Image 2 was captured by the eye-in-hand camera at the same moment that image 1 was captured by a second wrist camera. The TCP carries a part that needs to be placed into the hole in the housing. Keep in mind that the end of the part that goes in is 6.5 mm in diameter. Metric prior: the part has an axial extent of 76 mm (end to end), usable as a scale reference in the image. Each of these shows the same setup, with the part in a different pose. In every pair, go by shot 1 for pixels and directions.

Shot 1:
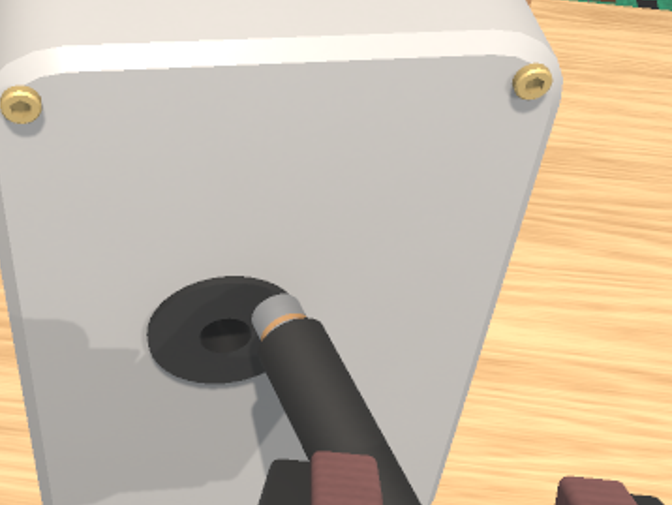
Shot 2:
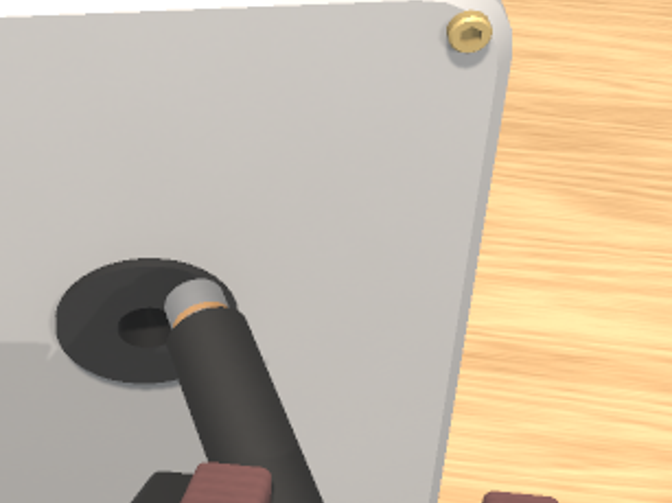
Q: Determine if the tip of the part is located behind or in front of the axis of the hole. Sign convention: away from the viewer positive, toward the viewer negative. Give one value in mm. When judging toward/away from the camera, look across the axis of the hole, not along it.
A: -8.9
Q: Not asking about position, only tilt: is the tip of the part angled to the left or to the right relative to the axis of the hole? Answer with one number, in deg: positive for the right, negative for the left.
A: -13

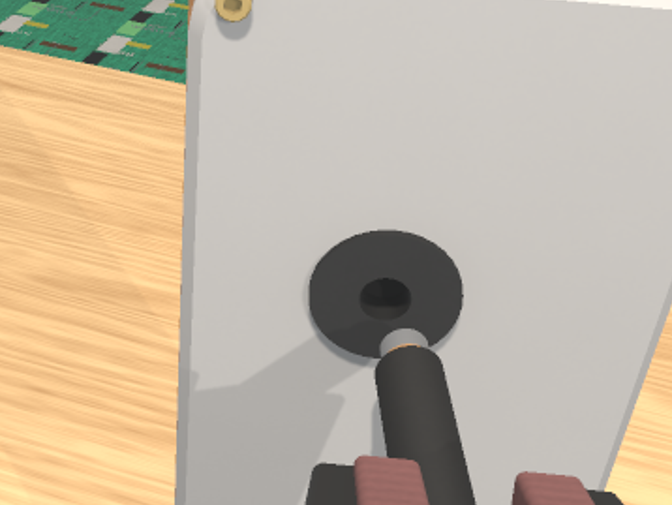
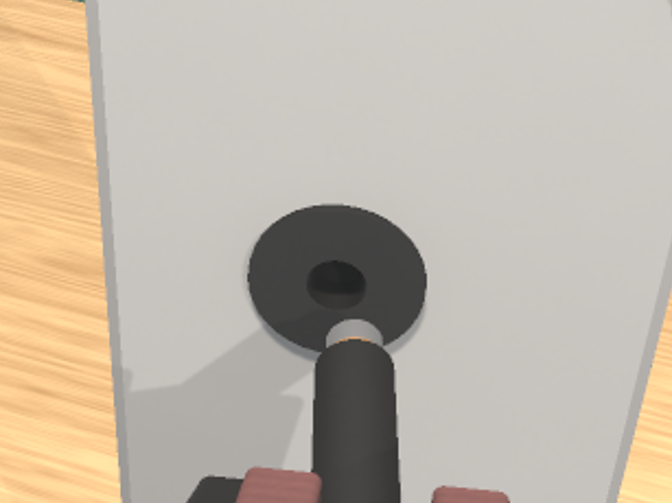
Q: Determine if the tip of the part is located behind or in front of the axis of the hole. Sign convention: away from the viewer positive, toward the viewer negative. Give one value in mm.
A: 3.6
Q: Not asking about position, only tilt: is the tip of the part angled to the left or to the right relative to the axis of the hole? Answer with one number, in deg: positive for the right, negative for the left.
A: -5

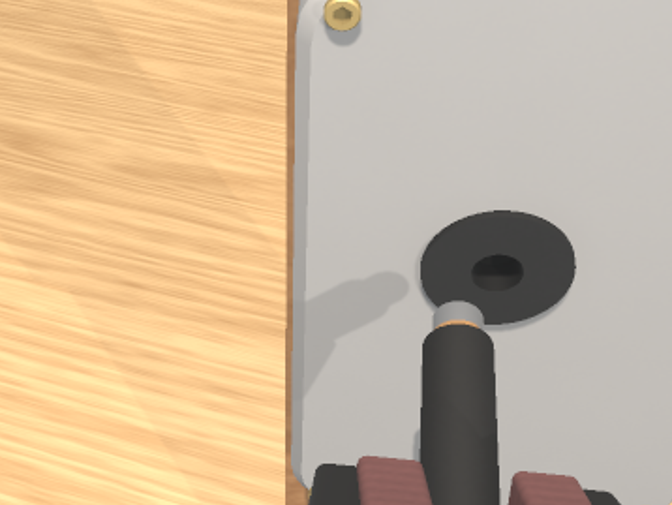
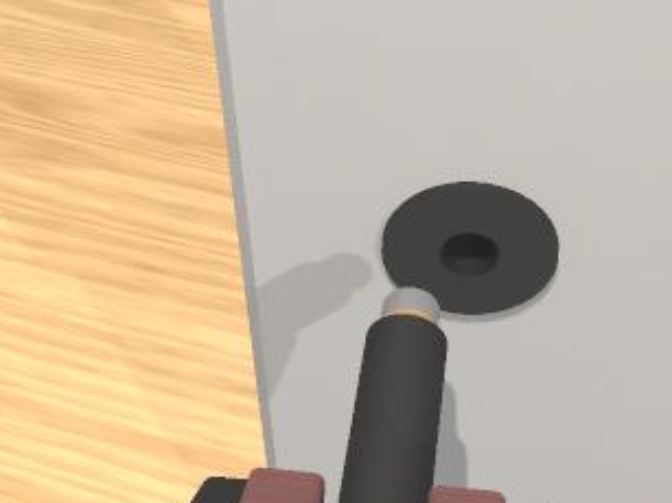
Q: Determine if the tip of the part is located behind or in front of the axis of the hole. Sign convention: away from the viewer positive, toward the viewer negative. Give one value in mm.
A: -3.8
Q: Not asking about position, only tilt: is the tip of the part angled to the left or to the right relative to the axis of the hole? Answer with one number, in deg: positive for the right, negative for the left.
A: 2

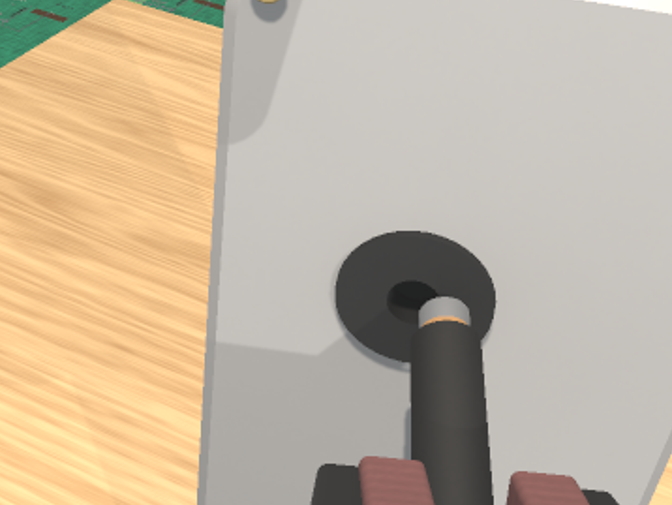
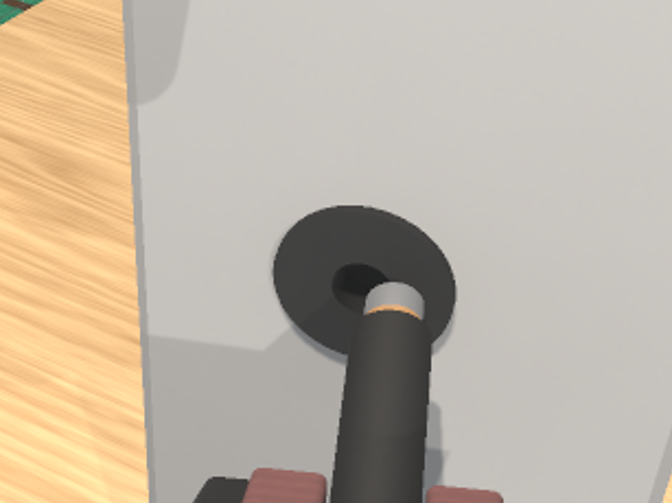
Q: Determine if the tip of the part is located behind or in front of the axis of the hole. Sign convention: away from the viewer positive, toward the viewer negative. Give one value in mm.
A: -0.4
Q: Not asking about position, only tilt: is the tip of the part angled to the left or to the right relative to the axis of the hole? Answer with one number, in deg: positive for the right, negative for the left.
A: -9

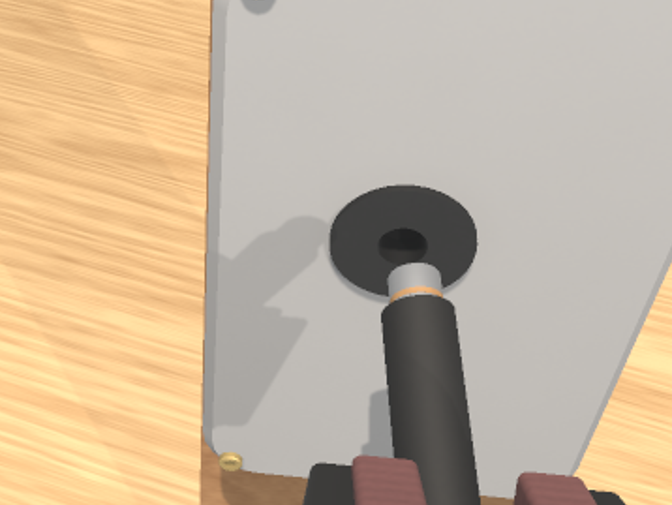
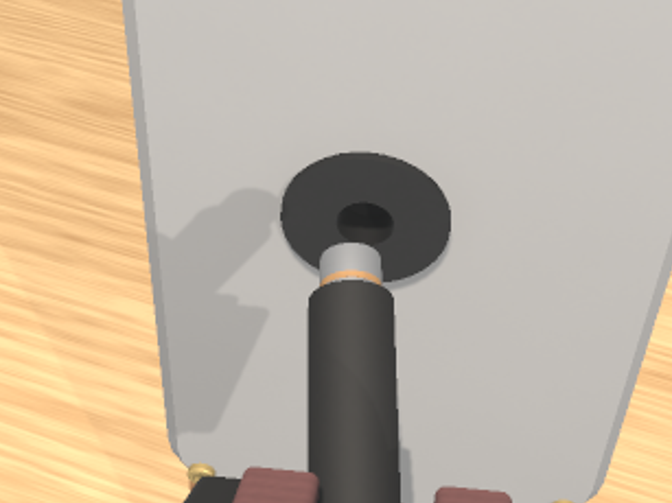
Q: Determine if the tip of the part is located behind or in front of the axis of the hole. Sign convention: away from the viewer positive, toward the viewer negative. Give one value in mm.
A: -12.3
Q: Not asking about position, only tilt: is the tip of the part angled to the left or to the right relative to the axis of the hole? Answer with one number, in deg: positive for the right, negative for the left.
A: -4
